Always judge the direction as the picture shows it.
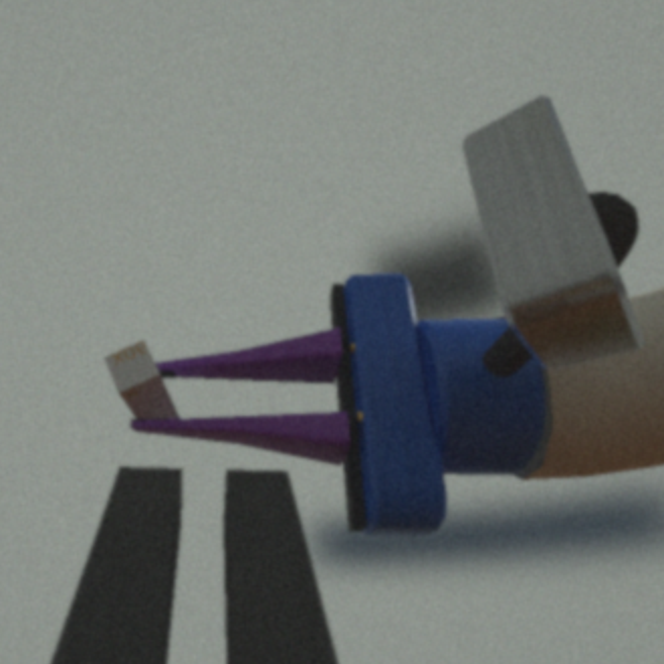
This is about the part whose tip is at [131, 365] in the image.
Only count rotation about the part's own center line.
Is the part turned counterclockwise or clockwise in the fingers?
Counterclockwise
